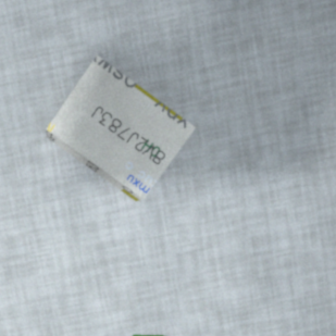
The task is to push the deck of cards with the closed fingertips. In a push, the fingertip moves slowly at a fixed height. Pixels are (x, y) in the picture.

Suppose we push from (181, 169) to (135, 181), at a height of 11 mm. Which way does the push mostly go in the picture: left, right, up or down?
left

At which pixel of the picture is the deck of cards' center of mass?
(117, 132)

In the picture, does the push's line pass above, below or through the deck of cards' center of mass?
Below it

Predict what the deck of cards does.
It slides, and turns clockwise by about 25° (seen from above).
